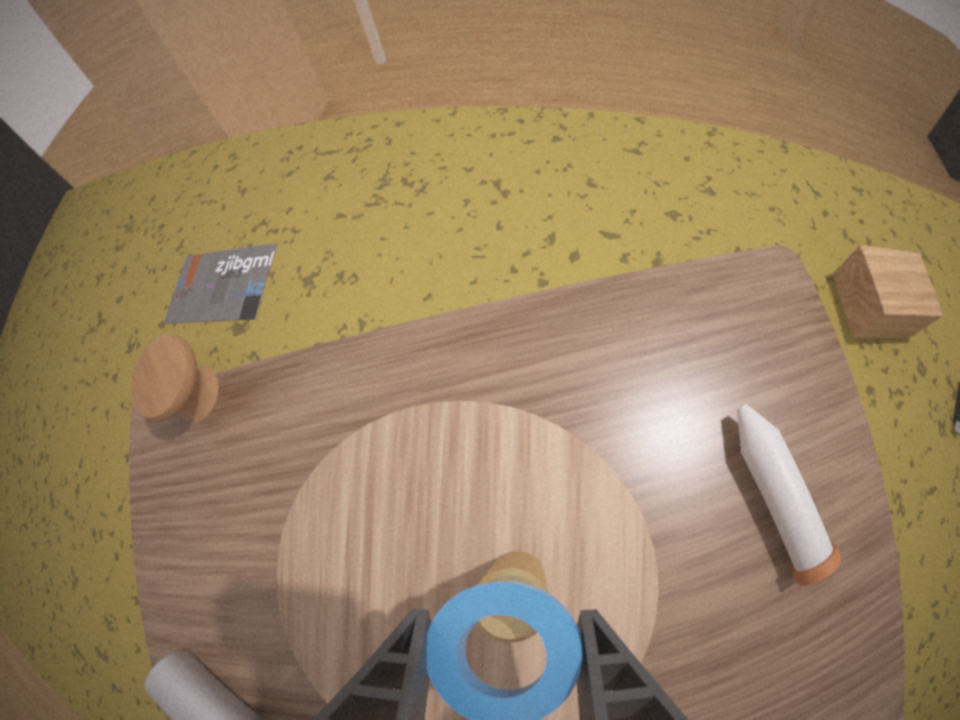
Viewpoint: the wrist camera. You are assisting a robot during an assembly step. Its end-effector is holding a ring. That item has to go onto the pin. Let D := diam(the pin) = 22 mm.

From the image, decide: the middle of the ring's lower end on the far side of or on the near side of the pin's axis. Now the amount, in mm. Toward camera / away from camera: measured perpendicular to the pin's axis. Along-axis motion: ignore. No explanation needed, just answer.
11.3 mm to the far side

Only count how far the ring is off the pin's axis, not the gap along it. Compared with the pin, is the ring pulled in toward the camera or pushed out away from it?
Pushed out

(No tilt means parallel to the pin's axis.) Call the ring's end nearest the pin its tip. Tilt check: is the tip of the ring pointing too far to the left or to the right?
right

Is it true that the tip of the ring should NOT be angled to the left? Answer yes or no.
no

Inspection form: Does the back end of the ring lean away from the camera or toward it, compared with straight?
The back end leans 5° toward the camera.

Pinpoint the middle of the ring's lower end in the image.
(506, 651)

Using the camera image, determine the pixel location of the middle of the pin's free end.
(510, 607)

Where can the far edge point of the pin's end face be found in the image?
(503, 638)

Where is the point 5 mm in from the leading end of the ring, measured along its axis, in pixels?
(502, 654)

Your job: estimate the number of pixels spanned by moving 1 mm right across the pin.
3.7

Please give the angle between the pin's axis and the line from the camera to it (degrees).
13

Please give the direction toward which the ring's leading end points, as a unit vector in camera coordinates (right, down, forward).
[0.25, 0.44, 0.86]

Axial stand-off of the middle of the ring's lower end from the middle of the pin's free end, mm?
Can't tell exactly when looking along the axis: roughly 0 to 8 mm. A side view would help.

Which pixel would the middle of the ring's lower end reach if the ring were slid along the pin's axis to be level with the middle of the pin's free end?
(507, 645)

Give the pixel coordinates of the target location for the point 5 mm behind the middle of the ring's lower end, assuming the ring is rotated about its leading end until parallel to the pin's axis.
(505, 657)

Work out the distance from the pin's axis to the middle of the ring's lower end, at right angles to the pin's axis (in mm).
11.4
